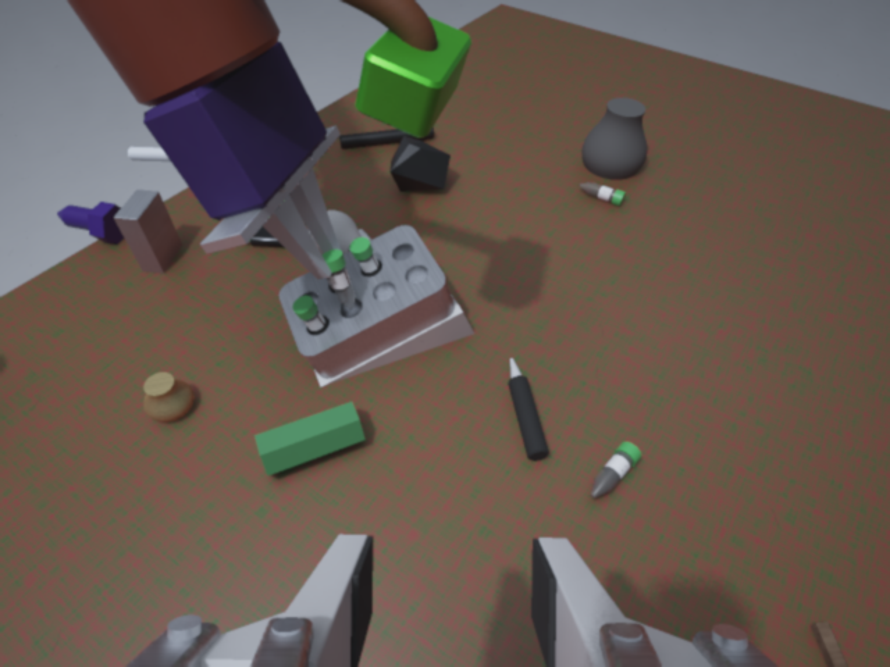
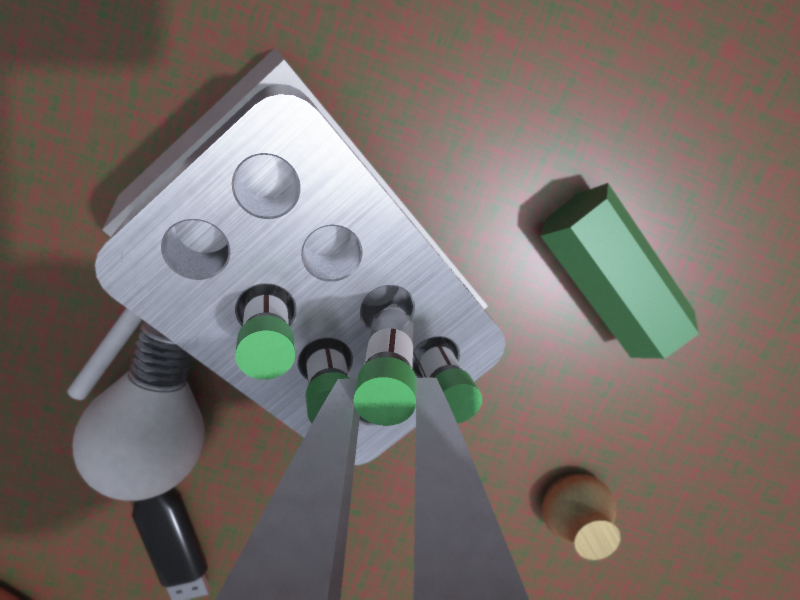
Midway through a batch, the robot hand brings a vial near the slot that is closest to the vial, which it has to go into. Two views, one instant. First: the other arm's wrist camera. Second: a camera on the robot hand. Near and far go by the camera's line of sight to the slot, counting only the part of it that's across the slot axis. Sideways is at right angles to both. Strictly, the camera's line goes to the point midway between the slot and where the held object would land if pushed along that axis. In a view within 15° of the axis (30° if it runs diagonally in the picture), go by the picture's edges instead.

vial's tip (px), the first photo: [351, 308]
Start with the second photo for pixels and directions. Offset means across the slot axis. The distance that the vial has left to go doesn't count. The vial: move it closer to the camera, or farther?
Farther
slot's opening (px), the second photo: [387, 310]
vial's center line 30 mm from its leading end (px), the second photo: [387, 377]
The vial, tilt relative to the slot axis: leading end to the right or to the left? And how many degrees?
right, 15 degrees
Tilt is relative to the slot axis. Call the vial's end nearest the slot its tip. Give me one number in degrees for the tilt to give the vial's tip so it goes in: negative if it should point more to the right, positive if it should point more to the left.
+15°
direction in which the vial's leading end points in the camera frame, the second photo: [0.04, -0.49, 0.87]
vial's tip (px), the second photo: [394, 307]
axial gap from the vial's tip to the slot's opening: 1.8 mm
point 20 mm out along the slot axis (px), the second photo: [404, 349]
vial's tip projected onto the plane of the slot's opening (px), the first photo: [352, 310]
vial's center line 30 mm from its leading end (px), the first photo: [335, 267]
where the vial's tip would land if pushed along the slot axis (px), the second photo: [393, 304]
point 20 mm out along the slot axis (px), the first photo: [338, 287]
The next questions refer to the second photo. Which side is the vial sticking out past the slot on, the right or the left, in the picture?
right
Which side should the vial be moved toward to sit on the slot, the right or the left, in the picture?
left
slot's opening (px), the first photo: [350, 307]
